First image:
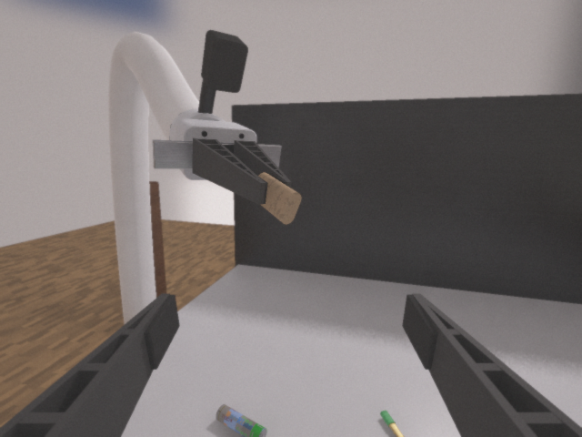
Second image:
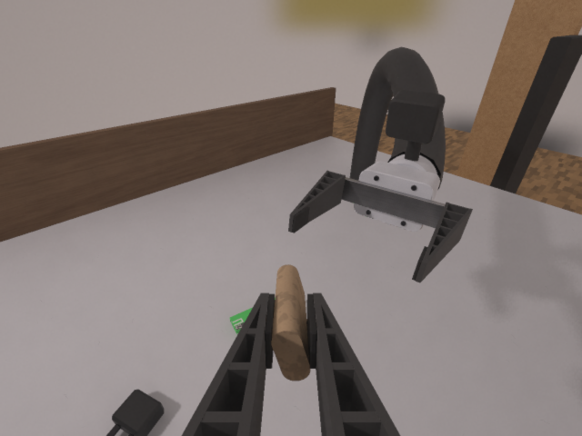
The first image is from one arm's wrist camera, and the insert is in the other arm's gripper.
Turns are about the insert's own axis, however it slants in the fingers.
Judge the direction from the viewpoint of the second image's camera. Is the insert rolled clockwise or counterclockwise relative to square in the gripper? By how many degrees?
counterclockwise, 15.3 deg
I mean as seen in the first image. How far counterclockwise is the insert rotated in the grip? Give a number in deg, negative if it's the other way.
-15.3
